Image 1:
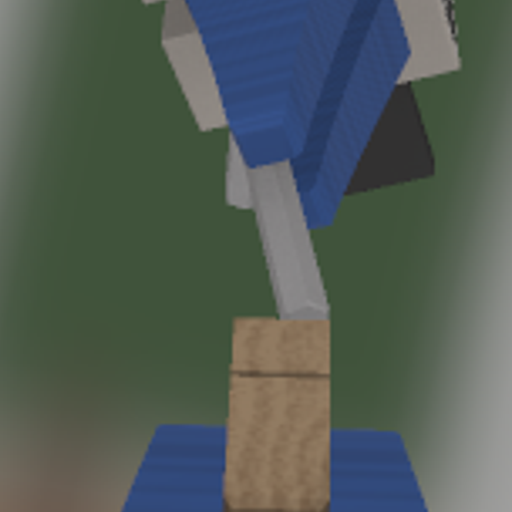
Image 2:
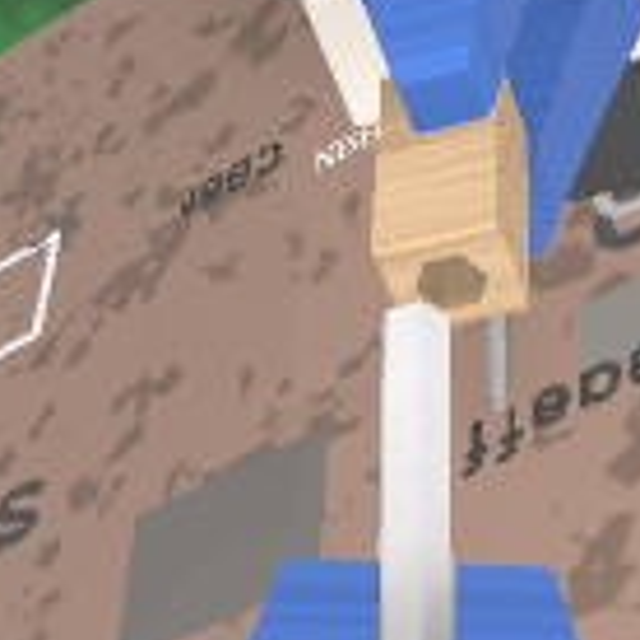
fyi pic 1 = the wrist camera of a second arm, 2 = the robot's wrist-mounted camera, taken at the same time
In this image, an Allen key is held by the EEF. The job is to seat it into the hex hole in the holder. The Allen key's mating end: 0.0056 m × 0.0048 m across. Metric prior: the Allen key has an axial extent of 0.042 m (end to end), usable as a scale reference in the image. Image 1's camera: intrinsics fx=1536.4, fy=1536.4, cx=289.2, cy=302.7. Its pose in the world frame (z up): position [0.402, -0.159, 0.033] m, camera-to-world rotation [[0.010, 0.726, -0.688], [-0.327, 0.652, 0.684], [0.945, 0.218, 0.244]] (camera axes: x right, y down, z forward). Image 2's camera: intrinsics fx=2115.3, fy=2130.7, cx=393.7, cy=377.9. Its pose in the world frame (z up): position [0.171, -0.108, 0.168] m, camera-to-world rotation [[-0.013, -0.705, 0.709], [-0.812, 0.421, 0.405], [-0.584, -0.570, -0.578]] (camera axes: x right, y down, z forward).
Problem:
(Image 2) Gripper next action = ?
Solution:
Swing the Allen key's rear end 10° towards the camera, pivoting on its tip. Roll it 4° clockwise, as seen from its rear end. Move the Allen key 0.27 cm right and 0.19 cm away from the camera. Then guide it straight in.
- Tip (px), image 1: (306, 321)
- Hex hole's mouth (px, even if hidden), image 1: (280, 352)
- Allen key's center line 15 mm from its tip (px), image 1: (284, 233)
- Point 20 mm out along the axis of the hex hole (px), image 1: (284, 224)
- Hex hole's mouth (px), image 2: (451, 283)
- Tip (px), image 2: (415, 320)
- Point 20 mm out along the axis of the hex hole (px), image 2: (447, 465)
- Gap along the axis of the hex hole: 0.66 cm
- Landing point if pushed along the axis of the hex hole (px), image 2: (417, 264)
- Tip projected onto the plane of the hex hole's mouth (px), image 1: (305, 366)
